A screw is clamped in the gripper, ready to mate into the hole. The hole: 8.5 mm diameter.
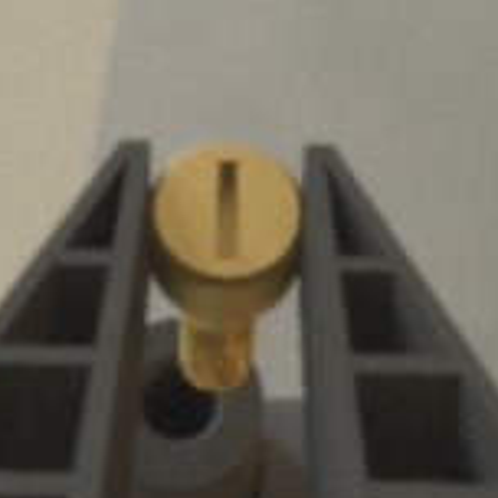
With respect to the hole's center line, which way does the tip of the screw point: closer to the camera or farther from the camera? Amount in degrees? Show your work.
If it were straight, the screw would be seen about 24° from end-on
It's seen about 25° from end-on
Its back end leans 25 - 24 = 1° farther from the camera, so its tip points closer to the camera
So: 1 degree closer

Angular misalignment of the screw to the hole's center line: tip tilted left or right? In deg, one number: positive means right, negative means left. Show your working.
Tip at (215, 356)
30 mm back along its center line: (227, 209)
If it were straight, that would be at (217, 218)
The difference has a component of 9.3 px right
At about 10.64 px/mm, that's 9.3 / 10.64 = 0.9 mm
Its back end leans asin(0.9 / 30) = 2° that way, so its tip points left
So: -2

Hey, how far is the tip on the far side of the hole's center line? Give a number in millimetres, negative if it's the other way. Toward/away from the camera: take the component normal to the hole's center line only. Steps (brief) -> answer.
Tip at (215, 356), hole at (179, 399)
Gap along the axis ≈ 10.9 mm
Pushed straight in, it lands at (215, 398)
Its miss has a component of 0.2 px farther from the camera
Scale that way ≈ 8.93 px/mm
Offset = 0.2 / 8.93 = 0.0 mm
So: 0.0
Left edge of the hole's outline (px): (142, 399)
